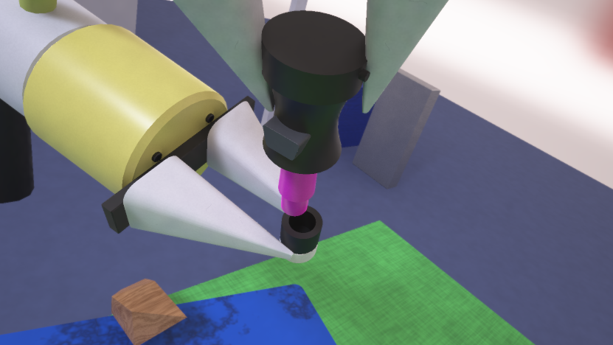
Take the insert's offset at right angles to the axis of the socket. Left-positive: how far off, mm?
5 mm
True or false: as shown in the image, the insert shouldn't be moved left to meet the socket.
True
